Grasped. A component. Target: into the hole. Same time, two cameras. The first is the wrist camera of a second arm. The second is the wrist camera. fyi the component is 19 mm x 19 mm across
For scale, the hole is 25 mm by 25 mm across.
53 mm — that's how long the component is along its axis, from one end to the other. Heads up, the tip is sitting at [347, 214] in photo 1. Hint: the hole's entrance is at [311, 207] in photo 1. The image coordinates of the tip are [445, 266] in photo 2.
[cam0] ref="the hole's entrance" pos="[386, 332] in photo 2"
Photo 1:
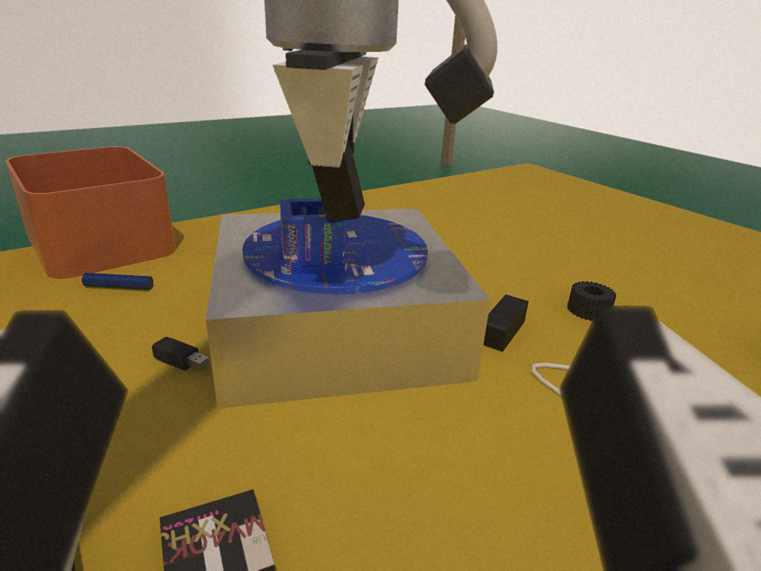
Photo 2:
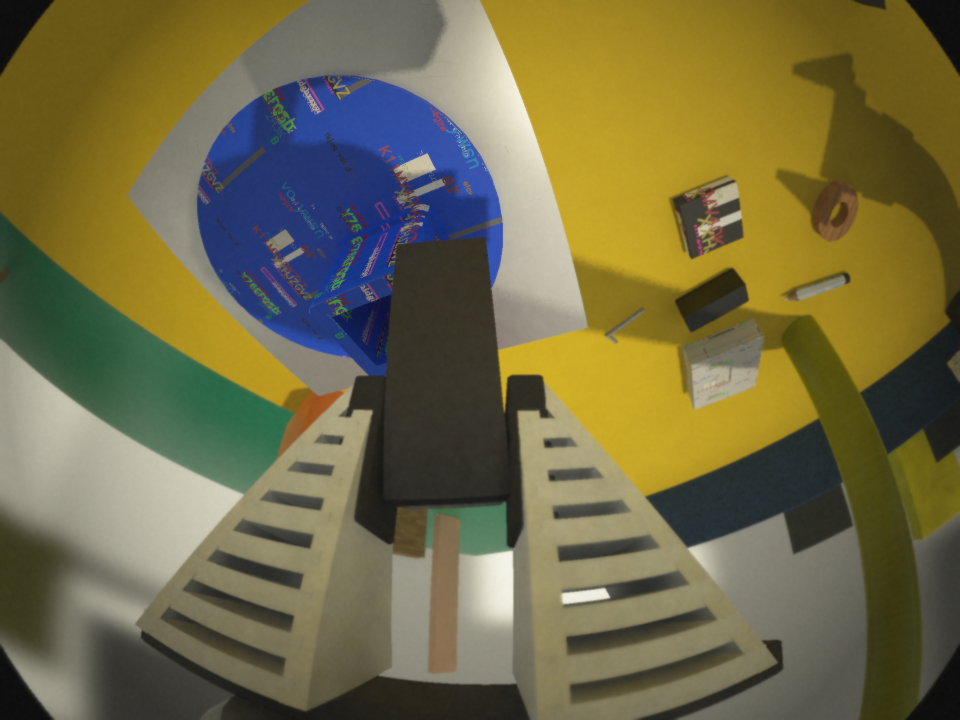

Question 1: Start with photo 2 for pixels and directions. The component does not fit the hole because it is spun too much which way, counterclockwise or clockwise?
clockwise

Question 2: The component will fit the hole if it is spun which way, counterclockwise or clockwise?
counterclockwise

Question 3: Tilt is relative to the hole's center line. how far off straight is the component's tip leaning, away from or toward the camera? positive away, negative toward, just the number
-12°

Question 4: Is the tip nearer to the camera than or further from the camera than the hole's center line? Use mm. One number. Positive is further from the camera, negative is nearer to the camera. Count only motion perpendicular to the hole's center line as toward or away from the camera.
-32.6

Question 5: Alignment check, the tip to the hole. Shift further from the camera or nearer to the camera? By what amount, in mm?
32.6 mm further

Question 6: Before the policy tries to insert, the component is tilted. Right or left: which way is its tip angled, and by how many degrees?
Left, 8 degrees

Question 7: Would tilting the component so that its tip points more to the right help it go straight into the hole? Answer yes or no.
yes
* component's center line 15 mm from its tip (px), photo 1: [340, 190]
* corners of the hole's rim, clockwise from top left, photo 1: [289, 201], [328, 200], [333, 213], [292, 215]
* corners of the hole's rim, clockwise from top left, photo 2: [332, 317], [400, 290], [440, 348], [376, 365]
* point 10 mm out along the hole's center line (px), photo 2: [380, 357]
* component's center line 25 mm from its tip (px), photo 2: [446, 362]
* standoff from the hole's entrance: 5.5 mm
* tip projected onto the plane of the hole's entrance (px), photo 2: [446, 253]
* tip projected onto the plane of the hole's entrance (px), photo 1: [347, 223]

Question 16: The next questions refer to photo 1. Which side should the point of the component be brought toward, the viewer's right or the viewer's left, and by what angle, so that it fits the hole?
The viewer's left, 15°
